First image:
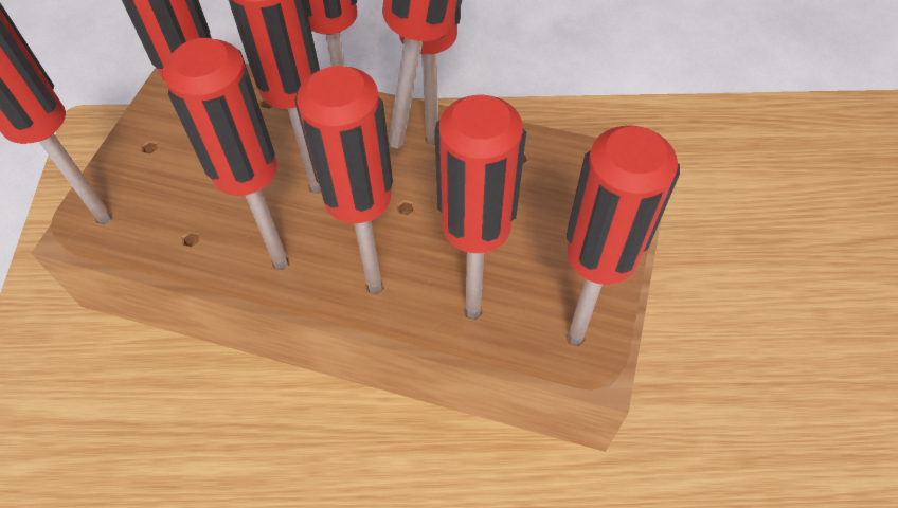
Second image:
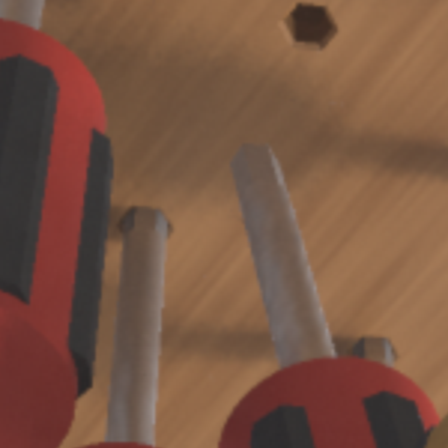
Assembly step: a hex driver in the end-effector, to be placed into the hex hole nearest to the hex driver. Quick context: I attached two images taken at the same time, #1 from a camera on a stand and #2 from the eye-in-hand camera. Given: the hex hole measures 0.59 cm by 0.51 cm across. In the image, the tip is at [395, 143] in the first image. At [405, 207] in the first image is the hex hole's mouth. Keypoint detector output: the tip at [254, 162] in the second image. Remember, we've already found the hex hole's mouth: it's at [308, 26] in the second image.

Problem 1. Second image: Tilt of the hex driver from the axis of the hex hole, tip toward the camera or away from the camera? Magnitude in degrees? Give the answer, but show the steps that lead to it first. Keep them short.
If it were straight, the hex driver would be seen about 33° from end-on
It's seen about 25° from end-on
Its rear end leans 33 - 25 = 8° toward the camera, so its tip points away from the camera
=> Away, 8°
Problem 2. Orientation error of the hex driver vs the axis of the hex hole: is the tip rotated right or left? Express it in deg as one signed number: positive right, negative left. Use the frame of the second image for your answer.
-7
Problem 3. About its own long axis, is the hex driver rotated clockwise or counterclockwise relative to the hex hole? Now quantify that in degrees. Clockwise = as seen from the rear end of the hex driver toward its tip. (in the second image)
Counterclockwise, 2°
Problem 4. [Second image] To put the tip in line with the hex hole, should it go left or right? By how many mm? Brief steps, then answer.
Tip at [254, 162], hex hole at [308, 26]
Gap along the axis ≈ 30.0 mm
Pushed straight in, it lands at [256, 23]
Its miss has a component of 52.6 px left
Scale that way ≈ 8.6 px/mm
Offset = 52.6 / 8.6 = 6.1 mm
=> Right, 6.1 mm
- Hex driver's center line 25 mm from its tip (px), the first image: [403, 96]
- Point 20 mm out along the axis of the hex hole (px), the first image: [402, 174]
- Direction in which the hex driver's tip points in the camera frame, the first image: [-0.17, 0.46, 0.87]
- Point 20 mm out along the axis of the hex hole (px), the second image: [310, 116]
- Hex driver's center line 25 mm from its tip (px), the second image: [282, 268]
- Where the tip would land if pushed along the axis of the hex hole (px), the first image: [401, 194]
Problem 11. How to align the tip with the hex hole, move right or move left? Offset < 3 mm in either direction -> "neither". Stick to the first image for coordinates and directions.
neither
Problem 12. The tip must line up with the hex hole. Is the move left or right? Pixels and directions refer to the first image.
Right
